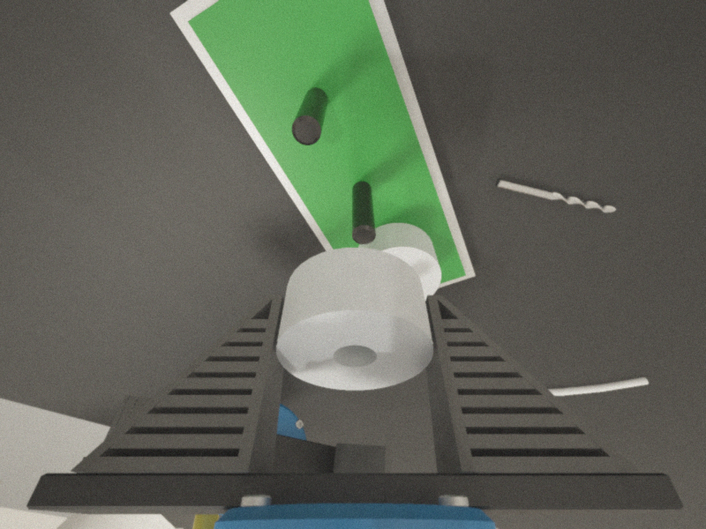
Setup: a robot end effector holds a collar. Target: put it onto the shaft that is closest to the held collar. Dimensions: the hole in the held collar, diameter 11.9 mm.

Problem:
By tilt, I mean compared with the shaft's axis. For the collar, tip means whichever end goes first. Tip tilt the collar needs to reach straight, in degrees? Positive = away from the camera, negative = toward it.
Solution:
+7°
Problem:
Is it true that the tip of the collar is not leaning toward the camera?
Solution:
No
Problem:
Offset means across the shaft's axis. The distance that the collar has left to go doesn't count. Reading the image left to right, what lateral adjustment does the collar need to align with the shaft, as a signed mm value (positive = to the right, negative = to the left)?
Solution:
+3.7 mm
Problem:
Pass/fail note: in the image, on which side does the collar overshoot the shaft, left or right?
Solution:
Left
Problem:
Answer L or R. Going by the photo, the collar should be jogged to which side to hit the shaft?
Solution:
R
